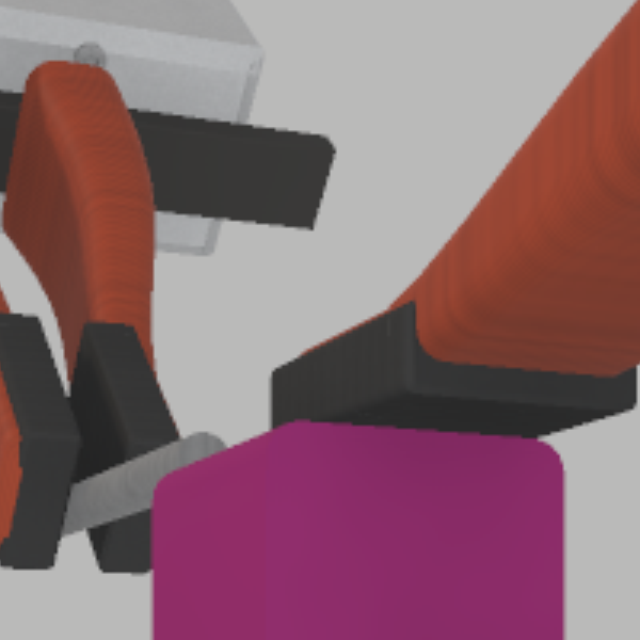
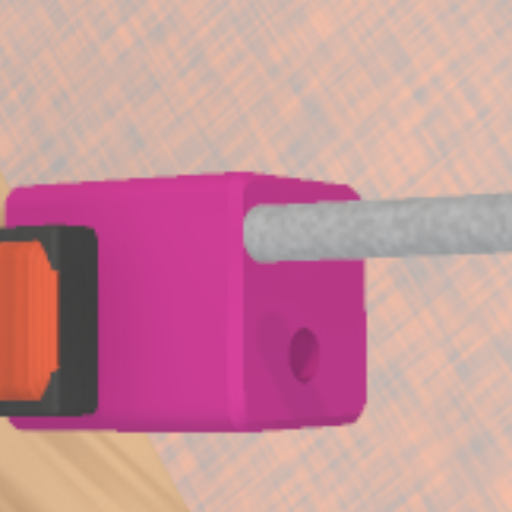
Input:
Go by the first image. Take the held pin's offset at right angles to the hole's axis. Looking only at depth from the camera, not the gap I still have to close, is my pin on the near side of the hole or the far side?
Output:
It's on the near side.
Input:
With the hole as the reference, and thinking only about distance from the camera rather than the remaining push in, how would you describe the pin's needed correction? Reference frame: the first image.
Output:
Further from the camera
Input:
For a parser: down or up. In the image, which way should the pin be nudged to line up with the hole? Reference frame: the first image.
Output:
down
